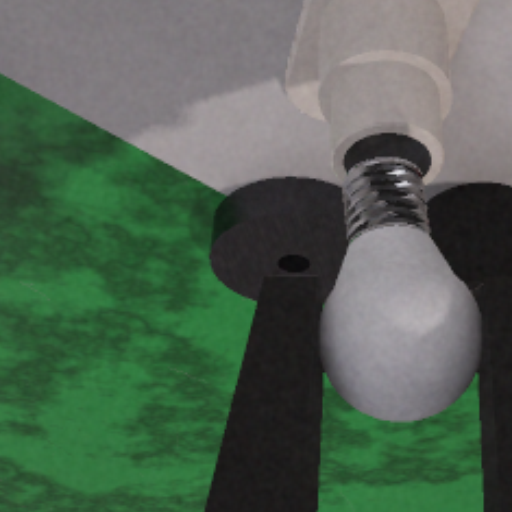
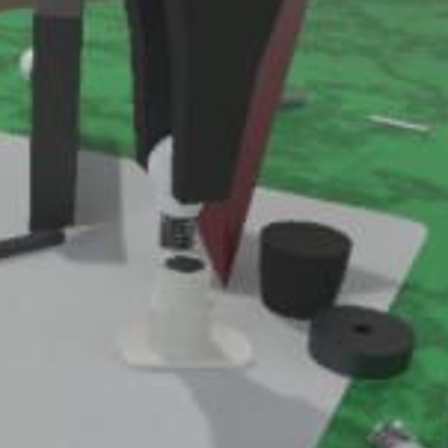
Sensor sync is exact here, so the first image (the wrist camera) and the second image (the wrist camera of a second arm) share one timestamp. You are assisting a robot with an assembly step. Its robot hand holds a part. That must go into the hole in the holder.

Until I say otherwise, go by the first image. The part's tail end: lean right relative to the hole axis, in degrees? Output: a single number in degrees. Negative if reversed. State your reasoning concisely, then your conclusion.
Leading end at [382, 179]
30 mm back along its center line: [404, 368]
If it were straight, that would be at [386, 364]
The difference has a component of 17.5 px right
At about 7.83 px/mm, that's 17.5 / 7.83 = 2.2 mm
Its tail end leans asin(2.2 / 30) = 4° that way, so its leading end points left
So: 4
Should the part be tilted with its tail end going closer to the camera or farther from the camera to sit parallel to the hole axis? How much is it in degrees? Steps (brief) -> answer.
Leading end at [382, 179]
30 mm back along its center line: [404, 368]
If it were straight, that would be at [386, 364]
The difference has a component of 5.7 px farther from the camera
At about 3.66 px/mm, that's 5.7 / 3.66 = 1.6 mm
Its tail end leans asin(1.6 / 30) = 3° that way, so its leading end points closer to the camera
So: Closer, 3 deg
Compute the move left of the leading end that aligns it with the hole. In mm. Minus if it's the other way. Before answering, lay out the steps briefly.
Leading end at [382, 179], hole at [387, 162]
Gap along the axis ≈ 6.8 mm
Pushed straight in, it lands at [381, 144]
Its miss has a component of 5.7 px left
Scale that way ≈ 6.63 px/mm
Offset = 5.7 / 6.63 = 0.9 mm
So: -0.9
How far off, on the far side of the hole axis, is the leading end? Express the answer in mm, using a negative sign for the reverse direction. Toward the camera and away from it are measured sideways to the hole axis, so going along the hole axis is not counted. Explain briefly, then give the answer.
The first image: leading end at [382, 179], hole at [387, 162]
The second image: leading end at [175, 247], hole at [184, 264]
Let g be the gap along the axis, d the offset away from the first image's camera, and s the offset to the right in the first image
s ≈ -0.9 mm
In the first image it looks 2.5 mm out along the axis: 0.77 g + 0.64 d = 2.5
In the second image it looks -3.4 mm across the axis (right is positive): 0.89 d - 0.46 s = -3.4
Solving: g = 6.8 mm, d = -4.3 mm
So: -4.3
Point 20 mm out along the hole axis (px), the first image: [390, 271]
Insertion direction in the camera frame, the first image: [-0.03, -0.83, 0.56]
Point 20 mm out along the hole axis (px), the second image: [190, 206]
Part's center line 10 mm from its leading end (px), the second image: [178, 217]
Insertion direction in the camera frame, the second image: [-0.09, 0.89, 0.44]
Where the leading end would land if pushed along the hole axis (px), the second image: [173, 266]
